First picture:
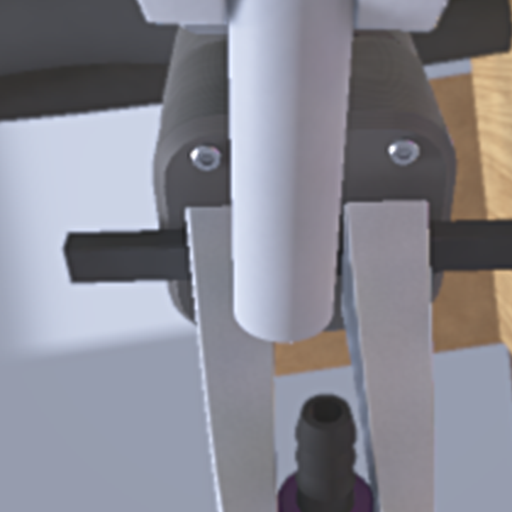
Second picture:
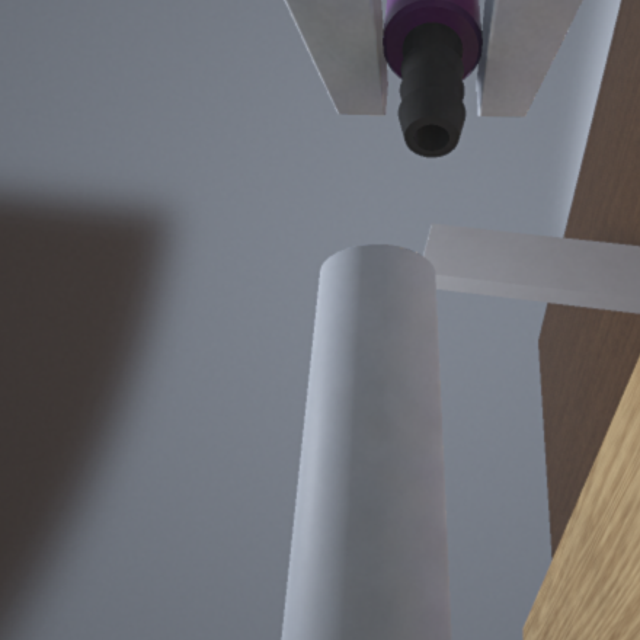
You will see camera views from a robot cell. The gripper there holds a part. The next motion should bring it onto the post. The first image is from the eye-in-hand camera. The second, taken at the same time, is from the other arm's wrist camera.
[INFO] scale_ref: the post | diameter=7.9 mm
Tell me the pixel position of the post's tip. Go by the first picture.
(326, 411)

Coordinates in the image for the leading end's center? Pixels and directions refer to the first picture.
(283, 311)

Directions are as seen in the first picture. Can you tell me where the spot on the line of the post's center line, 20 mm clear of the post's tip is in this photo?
(327, 278)

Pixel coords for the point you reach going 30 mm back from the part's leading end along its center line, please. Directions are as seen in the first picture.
(290, 45)

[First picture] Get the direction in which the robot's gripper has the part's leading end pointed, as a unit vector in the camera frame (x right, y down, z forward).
[-0.03, 0.82, 0.57]

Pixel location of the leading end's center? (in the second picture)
(378, 273)

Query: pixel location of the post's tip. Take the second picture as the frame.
(431, 138)

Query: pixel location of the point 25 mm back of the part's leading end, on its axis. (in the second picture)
(369, 605)

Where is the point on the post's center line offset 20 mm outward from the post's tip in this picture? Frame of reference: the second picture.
(430, 298)

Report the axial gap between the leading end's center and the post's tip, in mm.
17 mm

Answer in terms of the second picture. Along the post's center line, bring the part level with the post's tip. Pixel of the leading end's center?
(388, 146)

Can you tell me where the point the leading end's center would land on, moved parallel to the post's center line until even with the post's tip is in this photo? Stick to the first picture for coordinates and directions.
(286, 420)

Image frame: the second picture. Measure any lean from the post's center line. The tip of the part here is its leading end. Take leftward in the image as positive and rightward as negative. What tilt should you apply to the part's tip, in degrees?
-2°

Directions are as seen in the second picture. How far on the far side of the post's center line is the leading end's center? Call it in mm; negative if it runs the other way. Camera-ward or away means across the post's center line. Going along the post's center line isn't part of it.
2

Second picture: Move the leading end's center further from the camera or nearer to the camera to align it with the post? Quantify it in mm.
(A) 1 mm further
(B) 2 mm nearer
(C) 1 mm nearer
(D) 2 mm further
B

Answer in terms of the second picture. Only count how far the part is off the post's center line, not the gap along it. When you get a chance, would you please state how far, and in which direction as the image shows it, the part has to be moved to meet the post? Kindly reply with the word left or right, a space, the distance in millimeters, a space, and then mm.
right 5 mm

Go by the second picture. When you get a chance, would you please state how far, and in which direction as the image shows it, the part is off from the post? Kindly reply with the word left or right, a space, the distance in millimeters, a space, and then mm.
left 5 mm

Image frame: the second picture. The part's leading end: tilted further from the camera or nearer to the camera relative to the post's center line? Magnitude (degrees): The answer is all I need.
nearer, 1°

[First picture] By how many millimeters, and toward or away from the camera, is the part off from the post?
1 mm toward the camera.

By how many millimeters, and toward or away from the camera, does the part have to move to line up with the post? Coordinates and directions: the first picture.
1 mm away from the camera.
